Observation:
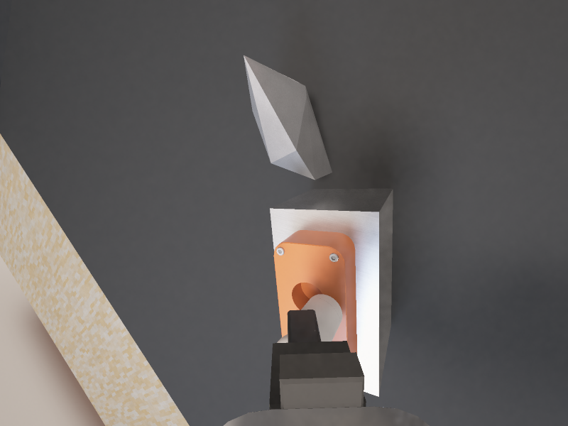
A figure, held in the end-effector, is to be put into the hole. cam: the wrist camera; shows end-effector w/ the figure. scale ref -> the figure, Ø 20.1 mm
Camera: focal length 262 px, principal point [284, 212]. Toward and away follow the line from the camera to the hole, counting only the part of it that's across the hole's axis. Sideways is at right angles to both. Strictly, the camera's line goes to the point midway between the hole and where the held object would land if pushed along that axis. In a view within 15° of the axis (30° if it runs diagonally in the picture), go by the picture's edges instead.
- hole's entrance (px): [307, 298]
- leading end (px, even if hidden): [324, 311]
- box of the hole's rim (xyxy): [291, 282, 325, 314]
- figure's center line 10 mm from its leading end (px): [318, 320]
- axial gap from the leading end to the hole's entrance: 2.4 mm
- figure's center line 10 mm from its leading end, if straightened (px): [318, 322]
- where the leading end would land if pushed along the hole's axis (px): [325, 309]

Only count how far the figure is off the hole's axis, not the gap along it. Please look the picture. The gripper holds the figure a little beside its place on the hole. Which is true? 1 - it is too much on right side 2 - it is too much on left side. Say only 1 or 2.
1

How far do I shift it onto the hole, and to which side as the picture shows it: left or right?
11.1 mm to the left

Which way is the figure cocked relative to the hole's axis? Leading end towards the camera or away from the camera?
away
